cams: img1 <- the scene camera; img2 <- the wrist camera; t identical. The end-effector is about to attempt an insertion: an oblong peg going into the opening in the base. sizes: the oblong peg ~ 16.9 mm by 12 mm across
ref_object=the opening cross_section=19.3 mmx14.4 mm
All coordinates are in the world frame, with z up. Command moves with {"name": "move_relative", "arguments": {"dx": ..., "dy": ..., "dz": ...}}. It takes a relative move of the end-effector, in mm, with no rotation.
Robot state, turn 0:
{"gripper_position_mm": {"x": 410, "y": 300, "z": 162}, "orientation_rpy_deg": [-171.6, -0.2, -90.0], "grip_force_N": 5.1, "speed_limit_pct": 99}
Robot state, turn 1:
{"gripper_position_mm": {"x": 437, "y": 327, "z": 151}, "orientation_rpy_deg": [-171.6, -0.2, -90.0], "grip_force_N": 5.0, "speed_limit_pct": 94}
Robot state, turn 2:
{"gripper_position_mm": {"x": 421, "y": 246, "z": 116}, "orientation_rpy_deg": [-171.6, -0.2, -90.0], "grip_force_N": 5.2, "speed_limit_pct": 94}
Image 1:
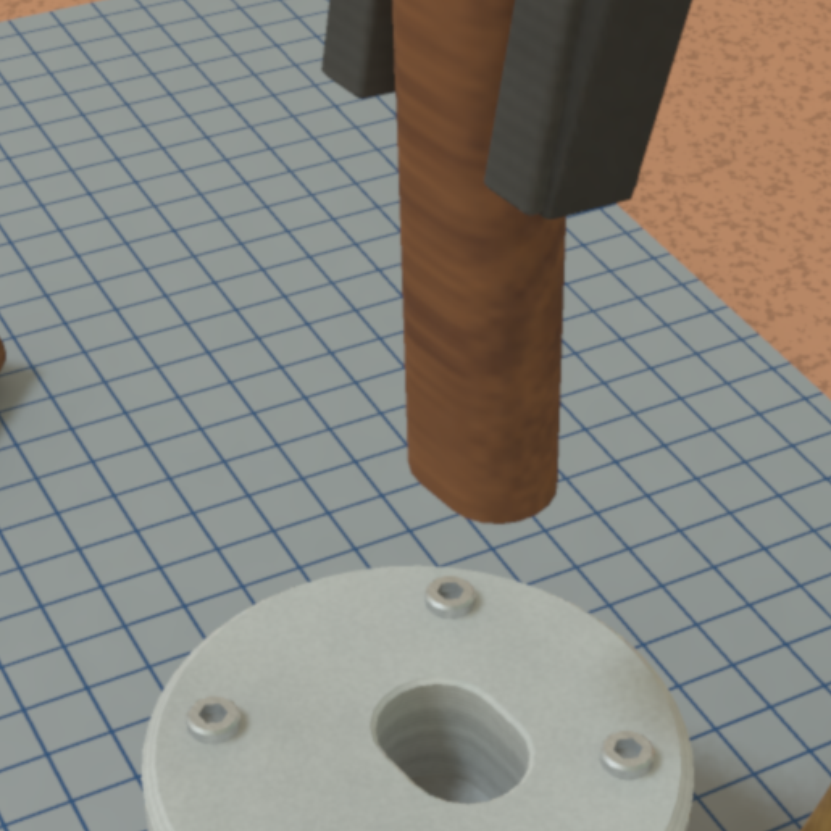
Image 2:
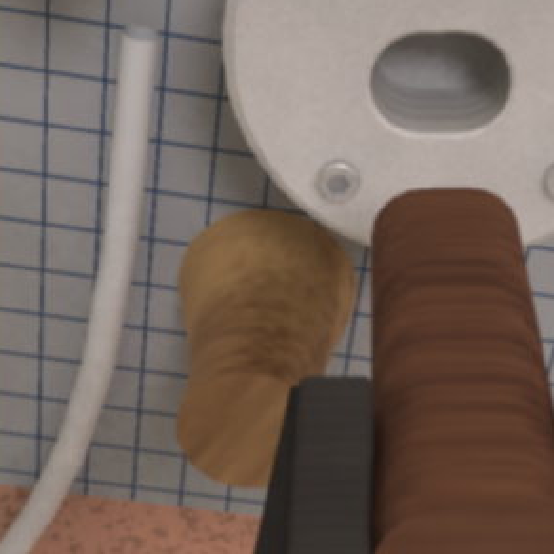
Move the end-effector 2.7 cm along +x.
{"name": "move_relative", "arguments": {"dx": 27, "dy": 0, "dz": 0}}
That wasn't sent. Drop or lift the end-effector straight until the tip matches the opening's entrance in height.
{"name": "move_relative", "arguments": {"dx": 0, "dy": 0, "dz": -39}}
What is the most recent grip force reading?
5.2 N
